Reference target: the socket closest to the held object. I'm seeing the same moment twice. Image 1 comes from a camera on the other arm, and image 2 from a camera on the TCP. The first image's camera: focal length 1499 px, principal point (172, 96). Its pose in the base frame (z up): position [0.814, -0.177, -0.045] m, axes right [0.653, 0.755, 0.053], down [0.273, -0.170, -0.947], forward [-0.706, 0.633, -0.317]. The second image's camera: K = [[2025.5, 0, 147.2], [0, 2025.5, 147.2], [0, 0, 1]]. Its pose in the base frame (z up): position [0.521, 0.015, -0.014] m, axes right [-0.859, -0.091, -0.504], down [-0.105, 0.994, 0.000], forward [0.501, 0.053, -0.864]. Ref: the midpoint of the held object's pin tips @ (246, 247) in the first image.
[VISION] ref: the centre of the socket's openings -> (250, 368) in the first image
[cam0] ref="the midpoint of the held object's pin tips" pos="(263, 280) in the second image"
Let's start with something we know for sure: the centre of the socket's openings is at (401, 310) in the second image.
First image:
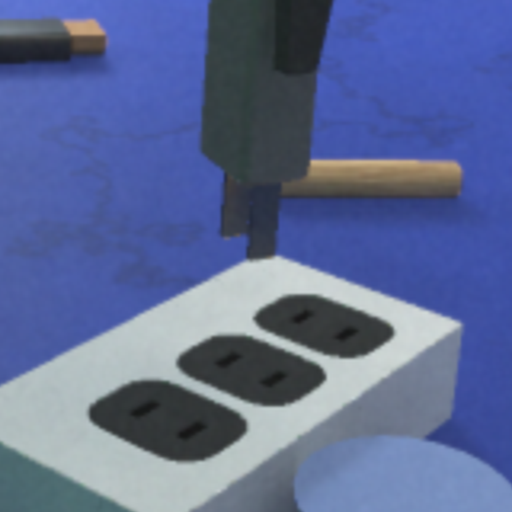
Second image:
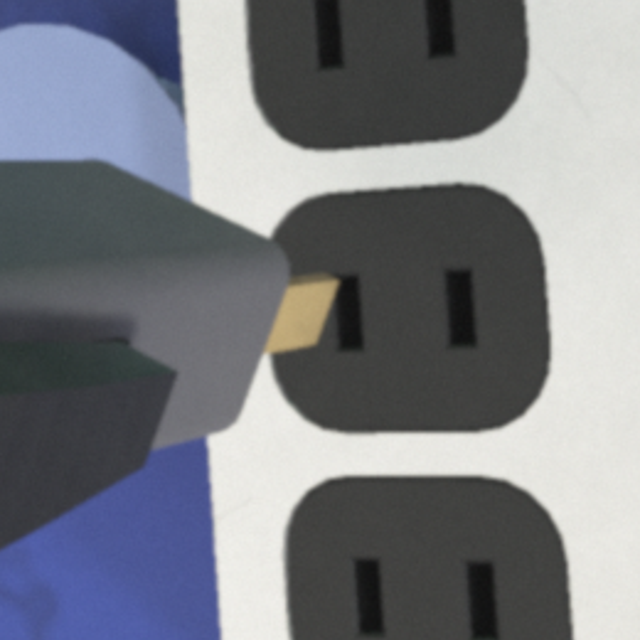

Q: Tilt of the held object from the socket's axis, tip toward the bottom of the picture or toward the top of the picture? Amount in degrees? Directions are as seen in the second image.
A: 0°
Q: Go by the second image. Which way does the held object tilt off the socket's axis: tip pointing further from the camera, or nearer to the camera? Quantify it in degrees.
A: 0°
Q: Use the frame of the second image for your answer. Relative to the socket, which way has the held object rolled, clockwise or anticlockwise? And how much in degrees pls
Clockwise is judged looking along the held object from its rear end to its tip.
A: clockwise, 26°
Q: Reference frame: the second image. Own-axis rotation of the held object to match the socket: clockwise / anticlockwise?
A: anticlockwise
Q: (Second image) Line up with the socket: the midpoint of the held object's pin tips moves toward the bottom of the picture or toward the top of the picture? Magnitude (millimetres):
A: down, 4.9 mm
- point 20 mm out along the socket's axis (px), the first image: (257, 288)
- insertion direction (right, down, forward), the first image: [-0.05, 0.95, 0.32]
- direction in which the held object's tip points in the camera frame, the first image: [-0.05, 0.95, 0.32]
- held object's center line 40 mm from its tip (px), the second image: (19, 310)
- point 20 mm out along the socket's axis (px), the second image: (319, 324)
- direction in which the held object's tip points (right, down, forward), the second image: [0.50, 0.00, 0.86]
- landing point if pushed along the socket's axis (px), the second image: (400, 263)
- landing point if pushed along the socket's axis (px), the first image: (237, 375)
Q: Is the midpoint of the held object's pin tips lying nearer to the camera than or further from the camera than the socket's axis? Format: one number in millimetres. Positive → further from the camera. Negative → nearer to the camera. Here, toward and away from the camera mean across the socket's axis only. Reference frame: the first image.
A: -4.0
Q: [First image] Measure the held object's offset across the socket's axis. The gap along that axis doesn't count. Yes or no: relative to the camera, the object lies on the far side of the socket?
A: No
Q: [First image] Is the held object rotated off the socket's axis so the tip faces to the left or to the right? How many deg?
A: 0°
